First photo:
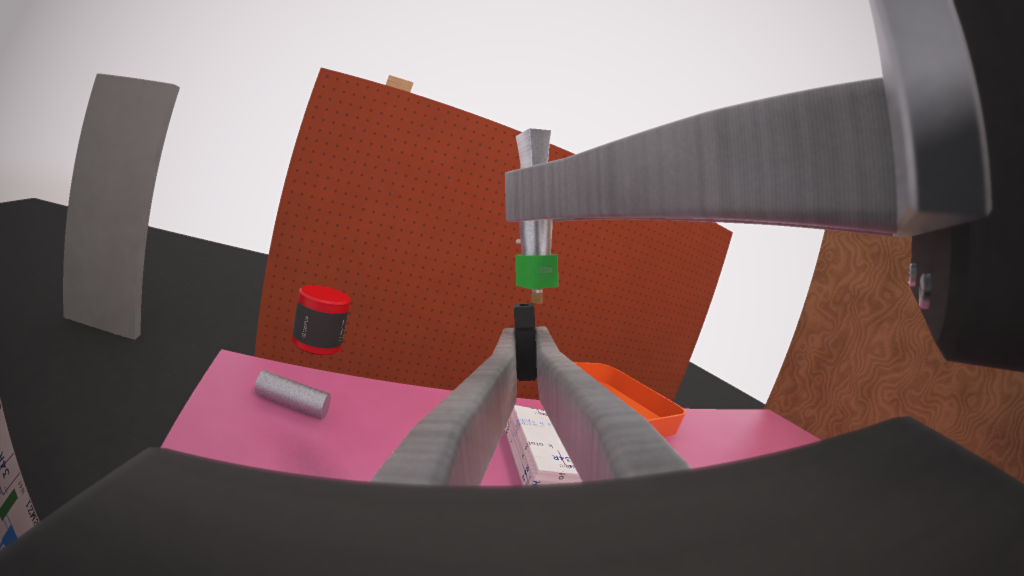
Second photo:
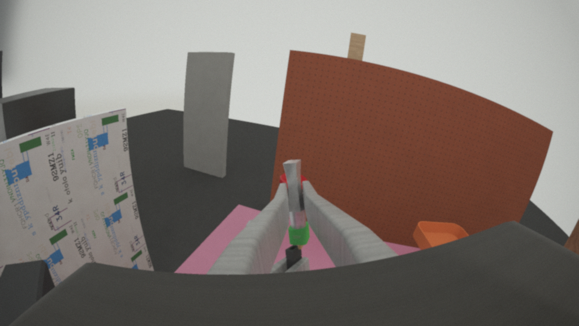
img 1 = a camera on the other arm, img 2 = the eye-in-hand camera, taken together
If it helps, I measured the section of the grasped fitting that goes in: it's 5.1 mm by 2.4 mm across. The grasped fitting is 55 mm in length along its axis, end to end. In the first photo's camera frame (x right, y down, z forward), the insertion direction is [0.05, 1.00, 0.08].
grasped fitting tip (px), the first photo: [537, 302]
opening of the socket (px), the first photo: [523, 304]
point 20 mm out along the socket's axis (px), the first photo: [521, 241]
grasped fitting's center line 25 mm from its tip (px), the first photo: [535, 224]
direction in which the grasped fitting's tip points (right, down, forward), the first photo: [0.02, 0.99, 0.13]
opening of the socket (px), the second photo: [293, 247]
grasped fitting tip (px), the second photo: [300, 247]
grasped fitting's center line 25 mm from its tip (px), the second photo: [297, 210]
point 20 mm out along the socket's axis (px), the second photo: [290, 218]
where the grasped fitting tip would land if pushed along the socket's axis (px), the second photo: [300, 247]
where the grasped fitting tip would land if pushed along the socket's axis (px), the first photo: [537, 303]
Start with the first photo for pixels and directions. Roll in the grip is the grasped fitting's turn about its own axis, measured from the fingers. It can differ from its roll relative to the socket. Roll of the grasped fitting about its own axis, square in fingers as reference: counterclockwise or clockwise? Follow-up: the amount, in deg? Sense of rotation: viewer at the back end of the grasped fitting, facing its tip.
Hard to tell from this view: probably between 20° clockwise and 9° counterclockwise. I'd look again from closer, or from another side.
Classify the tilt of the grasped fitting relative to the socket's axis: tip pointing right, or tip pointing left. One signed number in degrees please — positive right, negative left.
-1
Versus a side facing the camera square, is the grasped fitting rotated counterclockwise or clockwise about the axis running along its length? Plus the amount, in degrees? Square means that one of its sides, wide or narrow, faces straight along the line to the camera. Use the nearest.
Hard to tell from this view: probably between 3° counterclockwise and 33° counterclockwise. I'd look again from closer, or from another side.
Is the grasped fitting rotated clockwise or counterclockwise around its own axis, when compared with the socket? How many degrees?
Can't tell exactly from this view: somewhere between 7° counterclockwise and 37° counterclockwise. I'd look again from closer, or from another side.
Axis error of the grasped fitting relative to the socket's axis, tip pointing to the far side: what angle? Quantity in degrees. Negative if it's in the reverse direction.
3
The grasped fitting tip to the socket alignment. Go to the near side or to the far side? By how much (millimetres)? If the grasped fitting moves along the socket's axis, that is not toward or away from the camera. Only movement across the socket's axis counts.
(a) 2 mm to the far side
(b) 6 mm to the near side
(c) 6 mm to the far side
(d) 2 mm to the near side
d
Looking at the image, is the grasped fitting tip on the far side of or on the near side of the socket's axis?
far side
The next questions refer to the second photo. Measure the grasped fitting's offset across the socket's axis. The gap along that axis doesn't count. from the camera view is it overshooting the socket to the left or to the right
to the right
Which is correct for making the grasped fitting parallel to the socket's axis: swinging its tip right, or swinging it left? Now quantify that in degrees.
1° left
